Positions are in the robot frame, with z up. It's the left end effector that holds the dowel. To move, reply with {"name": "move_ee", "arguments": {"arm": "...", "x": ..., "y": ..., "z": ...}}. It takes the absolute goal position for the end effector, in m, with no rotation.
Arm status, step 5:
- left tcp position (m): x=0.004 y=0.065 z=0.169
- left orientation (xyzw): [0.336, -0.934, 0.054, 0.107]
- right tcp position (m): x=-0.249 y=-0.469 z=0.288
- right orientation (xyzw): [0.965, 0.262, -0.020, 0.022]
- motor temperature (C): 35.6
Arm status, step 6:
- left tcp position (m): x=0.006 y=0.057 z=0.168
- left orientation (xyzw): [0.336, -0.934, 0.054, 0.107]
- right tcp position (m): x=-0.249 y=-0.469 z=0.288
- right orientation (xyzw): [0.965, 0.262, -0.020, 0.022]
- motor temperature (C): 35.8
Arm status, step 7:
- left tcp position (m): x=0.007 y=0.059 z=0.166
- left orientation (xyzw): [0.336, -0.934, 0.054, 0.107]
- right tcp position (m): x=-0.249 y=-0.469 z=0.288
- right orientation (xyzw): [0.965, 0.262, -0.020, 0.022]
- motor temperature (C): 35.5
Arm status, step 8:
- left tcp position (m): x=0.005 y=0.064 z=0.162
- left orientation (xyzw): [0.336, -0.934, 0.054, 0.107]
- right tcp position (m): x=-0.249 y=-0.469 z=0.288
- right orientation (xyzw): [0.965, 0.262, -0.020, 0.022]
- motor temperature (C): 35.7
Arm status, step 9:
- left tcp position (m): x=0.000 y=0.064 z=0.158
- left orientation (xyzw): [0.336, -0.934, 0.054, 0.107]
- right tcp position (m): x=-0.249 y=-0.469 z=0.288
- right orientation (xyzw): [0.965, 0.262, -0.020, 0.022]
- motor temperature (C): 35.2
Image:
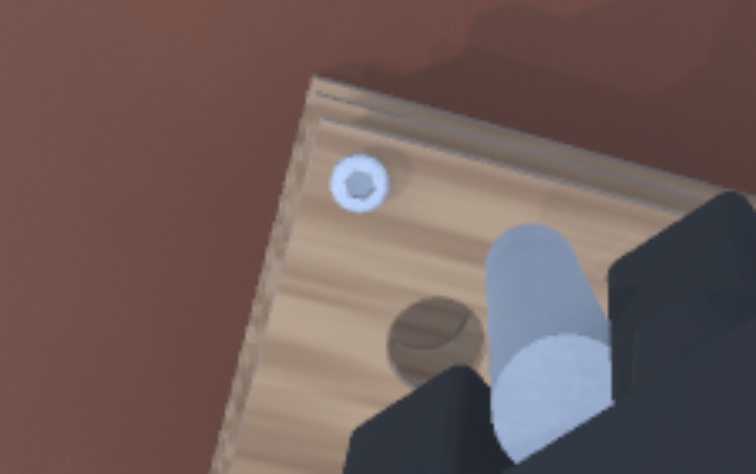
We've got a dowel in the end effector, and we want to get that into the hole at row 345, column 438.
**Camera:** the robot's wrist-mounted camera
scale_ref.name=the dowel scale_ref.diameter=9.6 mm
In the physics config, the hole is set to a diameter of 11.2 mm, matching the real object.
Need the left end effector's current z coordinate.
0.158
